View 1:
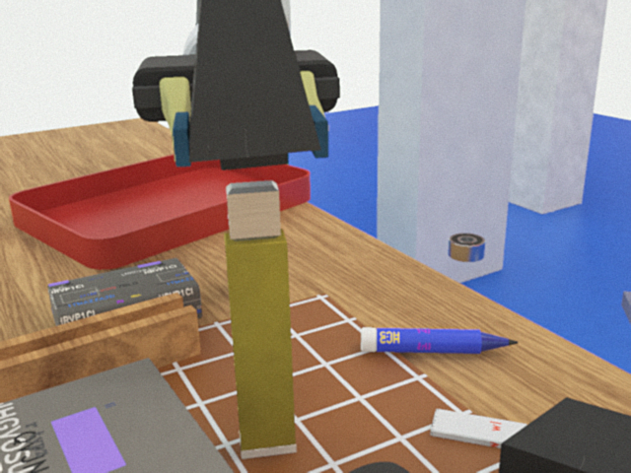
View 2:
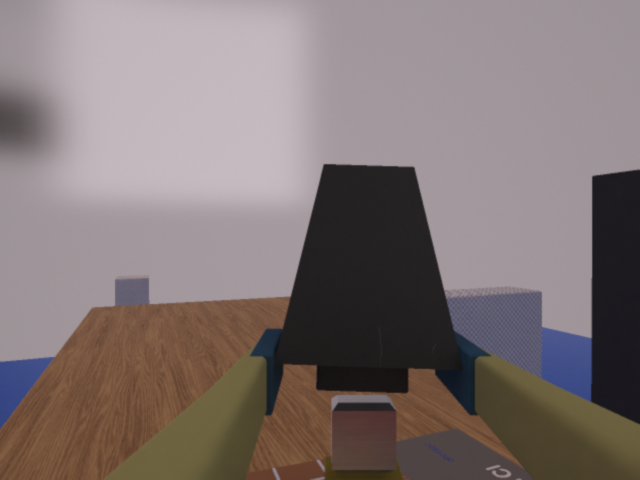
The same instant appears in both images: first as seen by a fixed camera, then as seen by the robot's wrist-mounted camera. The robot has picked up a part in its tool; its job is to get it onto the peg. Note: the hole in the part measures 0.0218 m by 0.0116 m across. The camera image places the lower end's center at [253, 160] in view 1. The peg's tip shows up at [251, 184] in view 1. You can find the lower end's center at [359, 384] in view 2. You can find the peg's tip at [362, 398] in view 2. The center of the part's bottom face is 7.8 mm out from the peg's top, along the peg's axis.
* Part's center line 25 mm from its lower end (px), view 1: [248, 101]
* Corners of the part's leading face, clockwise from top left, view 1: [219, 155], [284, 149], [288, 164], [221, 170]
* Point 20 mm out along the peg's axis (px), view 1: [248, 136]
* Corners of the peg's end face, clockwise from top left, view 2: [337, 395], [386, 394], [389, 402], [338, 402]
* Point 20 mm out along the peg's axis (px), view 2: [362, 339]
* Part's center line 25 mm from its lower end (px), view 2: [361, 305]
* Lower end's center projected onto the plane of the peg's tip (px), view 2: [359, 409]
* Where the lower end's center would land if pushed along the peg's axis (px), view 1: [254, 177]
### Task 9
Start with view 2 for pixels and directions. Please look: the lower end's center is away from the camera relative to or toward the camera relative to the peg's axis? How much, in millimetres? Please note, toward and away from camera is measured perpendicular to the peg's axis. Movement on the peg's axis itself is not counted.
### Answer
Toward, 9.0 mm
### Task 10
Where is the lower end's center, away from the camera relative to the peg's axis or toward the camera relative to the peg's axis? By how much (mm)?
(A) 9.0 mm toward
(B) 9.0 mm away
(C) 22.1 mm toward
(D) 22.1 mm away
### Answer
A
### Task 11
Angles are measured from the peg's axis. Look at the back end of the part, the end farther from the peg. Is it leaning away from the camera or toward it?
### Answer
Away
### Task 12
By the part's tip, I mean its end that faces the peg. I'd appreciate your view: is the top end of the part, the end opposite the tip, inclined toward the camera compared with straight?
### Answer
No
